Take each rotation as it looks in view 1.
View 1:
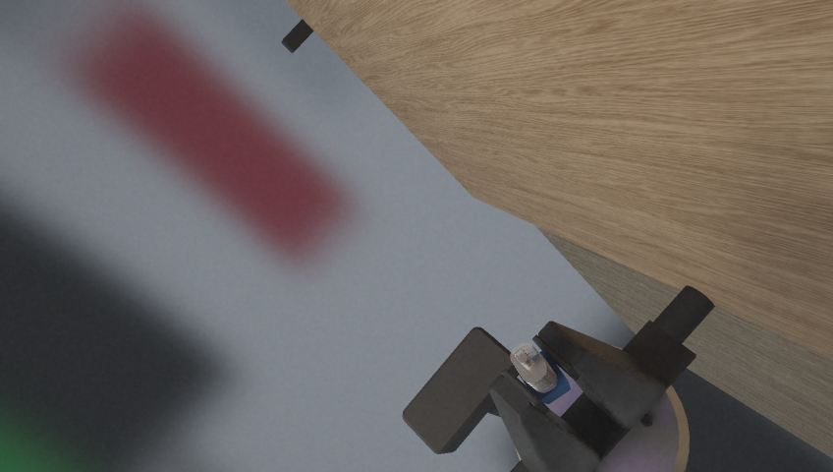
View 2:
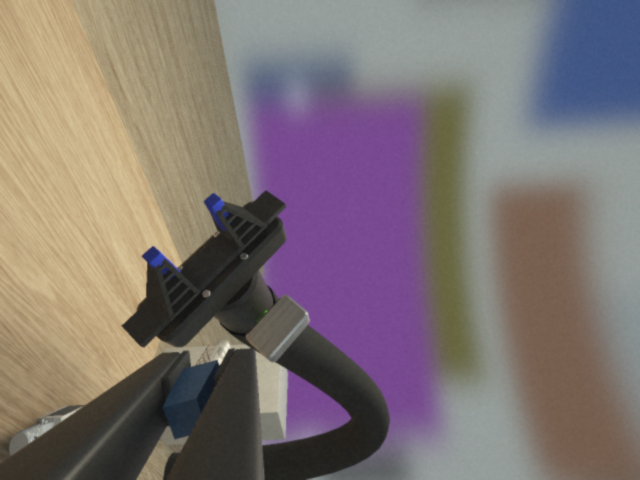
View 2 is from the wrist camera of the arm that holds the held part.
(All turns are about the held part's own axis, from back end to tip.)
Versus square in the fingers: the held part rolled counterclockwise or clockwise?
clockwise
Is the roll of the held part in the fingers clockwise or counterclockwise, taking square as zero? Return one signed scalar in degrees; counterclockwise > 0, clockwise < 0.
-13
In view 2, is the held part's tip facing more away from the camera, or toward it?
away
